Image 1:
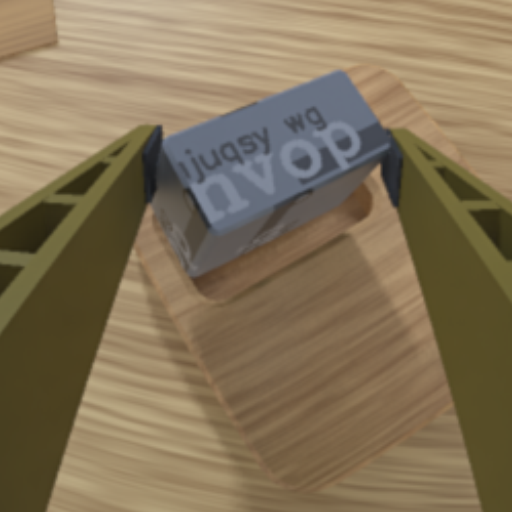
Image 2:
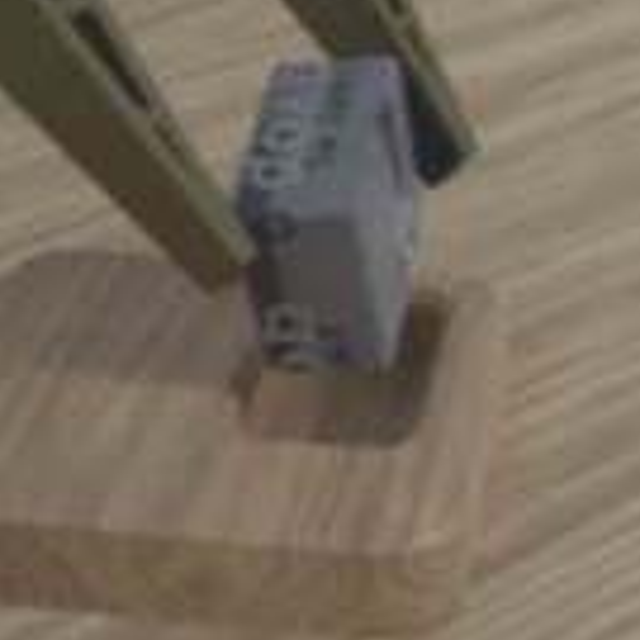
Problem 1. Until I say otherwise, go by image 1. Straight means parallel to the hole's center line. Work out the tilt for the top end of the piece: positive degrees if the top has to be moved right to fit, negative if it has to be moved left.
-14°
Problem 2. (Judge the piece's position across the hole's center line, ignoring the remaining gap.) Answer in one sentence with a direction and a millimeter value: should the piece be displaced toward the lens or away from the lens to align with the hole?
It should be displaced 2.1 mm away from the lens.
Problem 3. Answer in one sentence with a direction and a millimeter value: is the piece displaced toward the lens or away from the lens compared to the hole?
It is displaced 2.1 mm toward the lens.
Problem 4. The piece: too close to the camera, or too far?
Too close
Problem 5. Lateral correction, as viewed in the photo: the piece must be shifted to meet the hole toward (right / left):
Right
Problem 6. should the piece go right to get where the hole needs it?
yes
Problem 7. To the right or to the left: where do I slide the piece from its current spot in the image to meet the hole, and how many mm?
To the right, 4.5 mm
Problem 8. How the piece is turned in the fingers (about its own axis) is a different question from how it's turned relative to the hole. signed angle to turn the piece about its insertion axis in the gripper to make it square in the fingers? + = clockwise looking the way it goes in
+32°
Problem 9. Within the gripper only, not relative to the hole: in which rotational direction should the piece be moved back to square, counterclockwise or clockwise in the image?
Clockwise
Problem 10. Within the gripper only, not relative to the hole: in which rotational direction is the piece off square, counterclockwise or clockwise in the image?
Counterclockwise
